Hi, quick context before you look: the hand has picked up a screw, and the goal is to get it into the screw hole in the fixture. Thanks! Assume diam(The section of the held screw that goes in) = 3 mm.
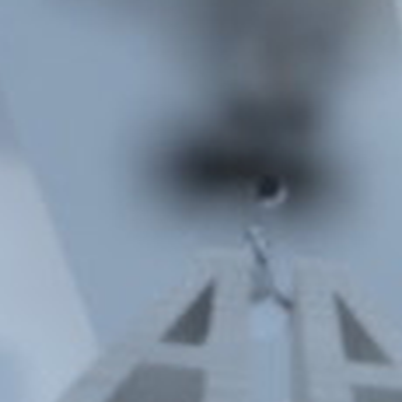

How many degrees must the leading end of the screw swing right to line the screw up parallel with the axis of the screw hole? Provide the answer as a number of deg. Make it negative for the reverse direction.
5
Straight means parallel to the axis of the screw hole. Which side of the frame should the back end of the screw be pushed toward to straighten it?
Left
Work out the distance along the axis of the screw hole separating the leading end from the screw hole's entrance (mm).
15 mm
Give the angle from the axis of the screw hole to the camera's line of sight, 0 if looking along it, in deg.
22 degrees
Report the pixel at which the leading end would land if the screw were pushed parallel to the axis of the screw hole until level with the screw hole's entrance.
(257, 187)
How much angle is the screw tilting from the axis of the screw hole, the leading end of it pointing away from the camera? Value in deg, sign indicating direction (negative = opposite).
-4
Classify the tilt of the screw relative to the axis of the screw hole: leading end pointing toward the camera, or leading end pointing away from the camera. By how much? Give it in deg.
Toward, 4 degrees
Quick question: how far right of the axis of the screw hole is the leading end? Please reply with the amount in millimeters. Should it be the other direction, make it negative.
-1
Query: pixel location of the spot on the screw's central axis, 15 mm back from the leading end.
(266, 310)
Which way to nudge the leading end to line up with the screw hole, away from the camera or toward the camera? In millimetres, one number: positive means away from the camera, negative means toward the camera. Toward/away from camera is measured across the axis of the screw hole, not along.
0
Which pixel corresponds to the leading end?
(256, 238)
